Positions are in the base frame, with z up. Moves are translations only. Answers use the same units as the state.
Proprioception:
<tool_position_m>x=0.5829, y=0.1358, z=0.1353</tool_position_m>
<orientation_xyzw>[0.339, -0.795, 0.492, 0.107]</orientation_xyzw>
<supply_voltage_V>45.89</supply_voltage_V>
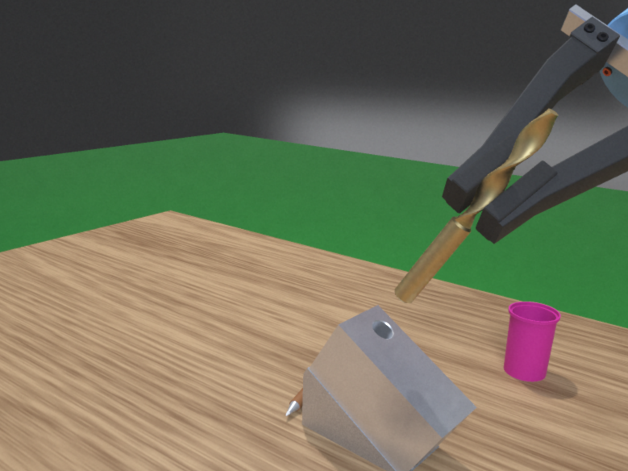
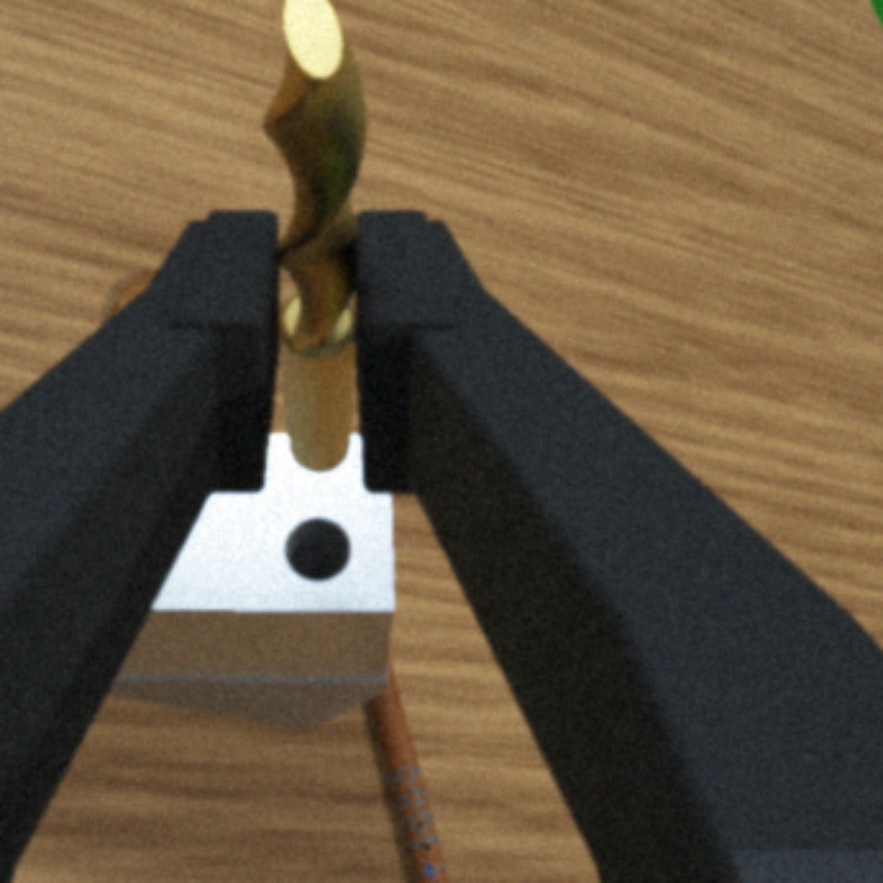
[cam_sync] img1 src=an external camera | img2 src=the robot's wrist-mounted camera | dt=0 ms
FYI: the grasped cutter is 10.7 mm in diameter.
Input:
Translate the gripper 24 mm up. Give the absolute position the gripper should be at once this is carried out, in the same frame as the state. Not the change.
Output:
x=0.5829, y=0.1358, z=0.1593
